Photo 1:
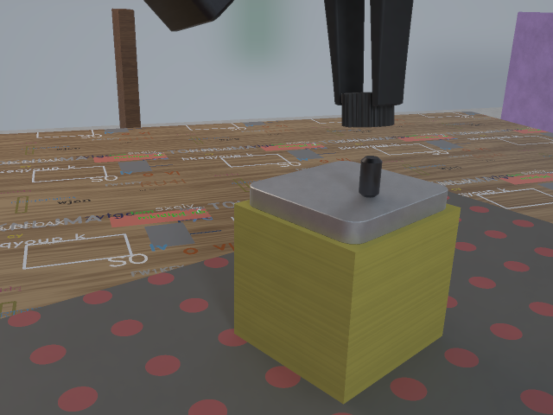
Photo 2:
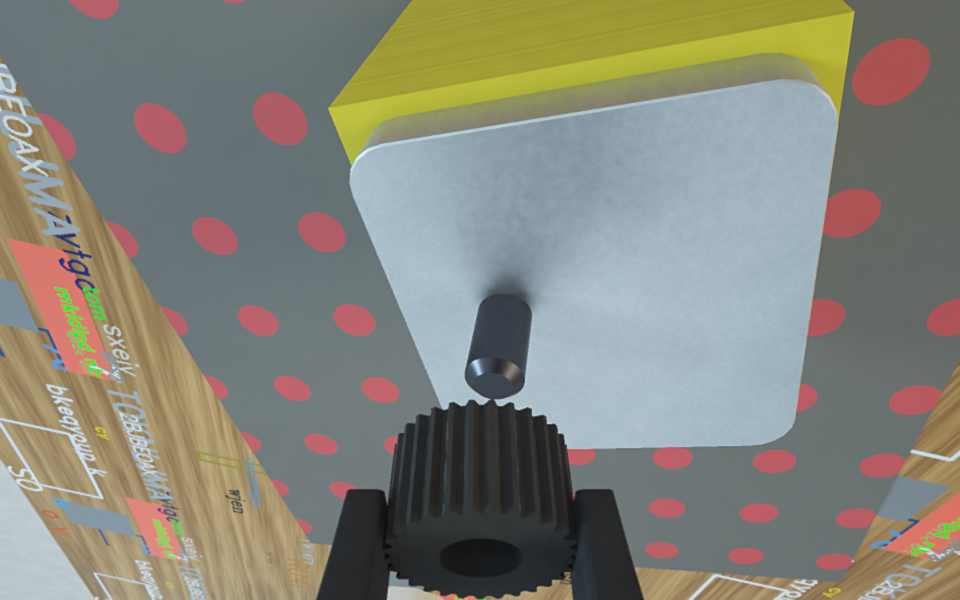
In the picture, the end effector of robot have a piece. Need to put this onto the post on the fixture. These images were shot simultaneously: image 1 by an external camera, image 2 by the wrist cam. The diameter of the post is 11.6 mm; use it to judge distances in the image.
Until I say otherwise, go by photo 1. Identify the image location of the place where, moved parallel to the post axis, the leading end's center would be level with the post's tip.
(365, 158)
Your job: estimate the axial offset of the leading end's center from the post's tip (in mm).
17.9 mm
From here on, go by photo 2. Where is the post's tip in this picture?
(493, 386)
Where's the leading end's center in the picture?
(480, 453)
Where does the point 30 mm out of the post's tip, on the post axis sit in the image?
(468, 537)
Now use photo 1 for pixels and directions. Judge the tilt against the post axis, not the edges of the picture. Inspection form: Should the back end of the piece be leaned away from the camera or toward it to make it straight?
The back end should be leaned 6.5° toward the camera.
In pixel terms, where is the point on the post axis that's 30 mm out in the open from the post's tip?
(376, 102)
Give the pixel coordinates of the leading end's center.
(367, 125)
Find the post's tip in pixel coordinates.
(371, 157)
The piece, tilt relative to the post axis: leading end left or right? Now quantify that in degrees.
right, 4.9°
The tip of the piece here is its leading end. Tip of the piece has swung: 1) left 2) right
2
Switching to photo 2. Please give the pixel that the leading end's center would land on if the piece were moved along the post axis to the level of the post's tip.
(494, 370)
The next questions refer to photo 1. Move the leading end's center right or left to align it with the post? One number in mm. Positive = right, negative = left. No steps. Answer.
3.5
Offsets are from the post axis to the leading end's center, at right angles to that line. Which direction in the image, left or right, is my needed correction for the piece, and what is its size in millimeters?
Right, 3.5 mm
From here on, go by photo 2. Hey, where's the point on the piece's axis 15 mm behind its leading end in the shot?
(480, 543)
